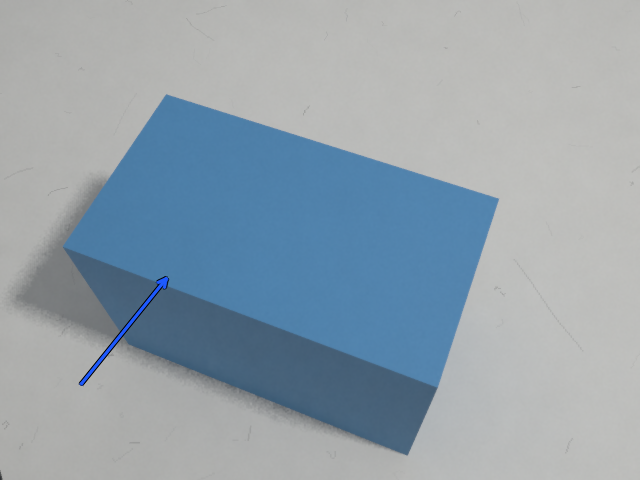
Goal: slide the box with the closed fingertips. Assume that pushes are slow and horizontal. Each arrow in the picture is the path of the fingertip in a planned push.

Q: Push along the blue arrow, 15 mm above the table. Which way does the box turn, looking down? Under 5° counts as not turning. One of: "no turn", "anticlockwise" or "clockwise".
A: clockwise
